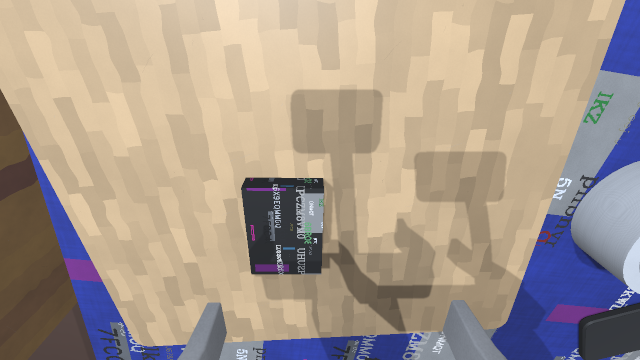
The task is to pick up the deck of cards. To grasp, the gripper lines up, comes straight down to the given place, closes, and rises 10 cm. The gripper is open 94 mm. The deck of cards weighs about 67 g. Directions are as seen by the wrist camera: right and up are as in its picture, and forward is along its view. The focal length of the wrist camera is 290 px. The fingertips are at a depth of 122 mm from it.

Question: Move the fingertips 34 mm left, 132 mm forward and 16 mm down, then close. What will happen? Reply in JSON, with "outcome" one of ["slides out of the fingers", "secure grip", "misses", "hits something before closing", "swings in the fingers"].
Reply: {"outcome": "secure grip"}

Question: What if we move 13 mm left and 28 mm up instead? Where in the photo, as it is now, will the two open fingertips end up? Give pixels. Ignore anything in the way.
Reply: [192, 252] and [415, 250]

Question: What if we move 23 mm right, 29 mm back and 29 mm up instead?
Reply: [267, 271] and [558, 269]

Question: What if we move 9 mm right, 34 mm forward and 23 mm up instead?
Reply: [261, 245] and [435, 244]

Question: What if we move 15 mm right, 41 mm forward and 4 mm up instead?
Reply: [274, 276] and [440, 275]

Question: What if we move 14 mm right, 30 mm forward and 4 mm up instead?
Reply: [270, 282] and [448, 281]

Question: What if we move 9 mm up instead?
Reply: [224, 298] and [446, 295]

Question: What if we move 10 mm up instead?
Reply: [224, 295] and [446, 293]
